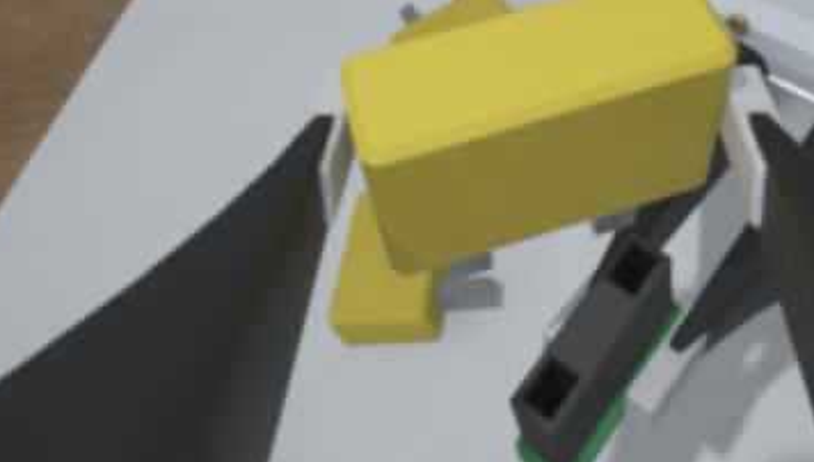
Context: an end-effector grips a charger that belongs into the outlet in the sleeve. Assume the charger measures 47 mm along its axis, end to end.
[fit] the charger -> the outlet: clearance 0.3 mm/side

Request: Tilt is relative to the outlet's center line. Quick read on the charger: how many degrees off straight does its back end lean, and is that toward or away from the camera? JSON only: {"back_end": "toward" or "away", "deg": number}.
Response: {"back_end": "toward", "deg": 3}
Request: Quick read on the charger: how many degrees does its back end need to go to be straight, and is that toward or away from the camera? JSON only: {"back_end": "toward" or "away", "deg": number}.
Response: {"back_end": "away", "deg": 3}
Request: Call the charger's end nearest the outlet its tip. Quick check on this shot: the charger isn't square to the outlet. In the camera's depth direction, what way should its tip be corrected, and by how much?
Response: Toward the camera, 3°
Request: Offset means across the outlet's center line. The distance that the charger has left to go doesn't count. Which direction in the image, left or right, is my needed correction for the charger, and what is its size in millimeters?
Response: Right, 5.6 mm
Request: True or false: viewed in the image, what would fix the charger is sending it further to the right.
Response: True
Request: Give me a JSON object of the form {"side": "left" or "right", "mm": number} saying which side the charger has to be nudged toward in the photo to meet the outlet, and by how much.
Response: {"side": "right", "mm": 5.6}
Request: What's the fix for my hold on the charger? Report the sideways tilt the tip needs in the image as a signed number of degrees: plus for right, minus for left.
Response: 5°
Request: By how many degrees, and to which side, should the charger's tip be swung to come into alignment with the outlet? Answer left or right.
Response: 5 degrees, right
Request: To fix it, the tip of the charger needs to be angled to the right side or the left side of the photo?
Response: It needs to be angled to the right side.
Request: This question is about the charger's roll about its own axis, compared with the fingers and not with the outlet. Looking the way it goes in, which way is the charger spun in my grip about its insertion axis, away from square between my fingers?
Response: Counterclockwise
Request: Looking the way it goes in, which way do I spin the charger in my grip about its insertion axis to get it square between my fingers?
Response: Clockwise
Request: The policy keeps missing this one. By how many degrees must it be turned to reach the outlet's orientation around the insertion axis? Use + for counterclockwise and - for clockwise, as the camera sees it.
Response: 34°
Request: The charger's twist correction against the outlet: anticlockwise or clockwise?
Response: The twist correction is anticlockwise.
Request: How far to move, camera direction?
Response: 8.4 mm toward the camera.
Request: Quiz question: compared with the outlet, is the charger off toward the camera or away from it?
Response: Away from it
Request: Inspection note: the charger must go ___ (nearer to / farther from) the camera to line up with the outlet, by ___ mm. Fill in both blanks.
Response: Nearer to, 8.4 mm
